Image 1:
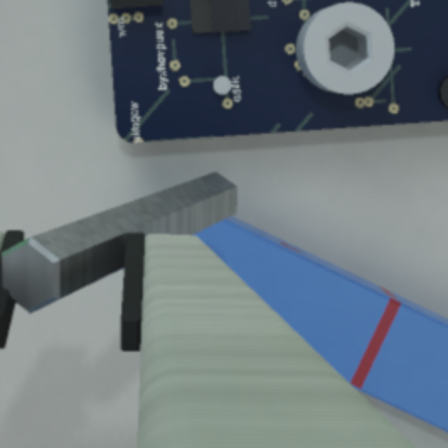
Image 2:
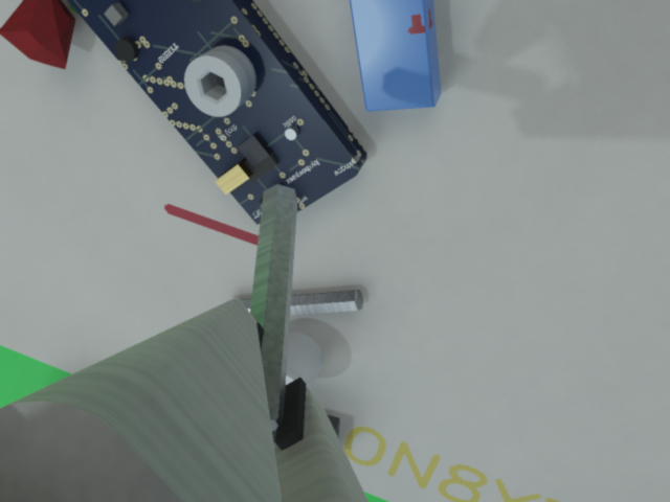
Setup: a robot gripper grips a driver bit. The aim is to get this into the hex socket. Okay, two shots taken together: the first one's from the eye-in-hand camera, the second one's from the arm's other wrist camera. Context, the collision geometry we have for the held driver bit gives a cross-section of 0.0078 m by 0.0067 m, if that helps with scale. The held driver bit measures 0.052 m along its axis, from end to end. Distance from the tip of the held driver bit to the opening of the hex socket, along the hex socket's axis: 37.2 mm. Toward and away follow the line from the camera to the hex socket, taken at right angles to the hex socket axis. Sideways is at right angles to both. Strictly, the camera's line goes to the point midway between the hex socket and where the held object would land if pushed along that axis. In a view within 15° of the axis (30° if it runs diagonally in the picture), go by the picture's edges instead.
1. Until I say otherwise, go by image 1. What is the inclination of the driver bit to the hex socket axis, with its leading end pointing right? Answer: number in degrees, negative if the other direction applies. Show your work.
Leading end at (216, 197)
50 mm back along its center line: (39, 271)
If it were straight, that would be at (246, 263)
The difference has a component of 207.6 px left
At about 10.05 px/mm, that's 207.6 / 10.05 = 20.7 mm
Its rear end leans asin(20.7 / 50) = 24° that way, so its leading end points right
Final answer: 24
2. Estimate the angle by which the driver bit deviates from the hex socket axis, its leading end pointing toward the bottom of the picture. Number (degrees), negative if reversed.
-2
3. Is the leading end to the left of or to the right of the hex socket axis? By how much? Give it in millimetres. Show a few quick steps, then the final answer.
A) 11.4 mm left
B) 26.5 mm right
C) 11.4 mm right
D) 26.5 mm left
Leading end at (216, 197), hex socket at (349, 48)
Gap along the axis ≈ 37.2 mm
Pushed straight in, it lands at (204, 171)
Its miss has a component of 144.4 px left
Scale that way ≈ 5.45 px/mm
Offset = 144.4 / 5.45 = 26.5 mm
Final answer: D
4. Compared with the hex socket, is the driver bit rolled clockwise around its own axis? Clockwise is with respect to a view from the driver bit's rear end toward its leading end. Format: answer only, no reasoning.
Yes
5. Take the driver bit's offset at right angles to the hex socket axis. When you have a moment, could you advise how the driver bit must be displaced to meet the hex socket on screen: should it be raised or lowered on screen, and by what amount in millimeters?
Raised, 22.5 mm
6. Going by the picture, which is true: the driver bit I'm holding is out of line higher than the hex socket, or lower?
lower
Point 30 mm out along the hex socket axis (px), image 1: (385, 44)
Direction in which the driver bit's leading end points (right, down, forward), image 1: [0.40, -0.04, 0.92]
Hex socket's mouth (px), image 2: (212, 87)
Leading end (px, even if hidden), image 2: (280, 195)
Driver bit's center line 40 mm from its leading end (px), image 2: (266, 359)
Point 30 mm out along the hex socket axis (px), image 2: (154, 128)
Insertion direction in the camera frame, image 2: [0.29, -0.52, 0.80]
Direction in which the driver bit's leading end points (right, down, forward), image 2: [0.01, -0.79, 0.62]
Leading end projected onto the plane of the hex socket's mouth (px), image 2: (332, 131)
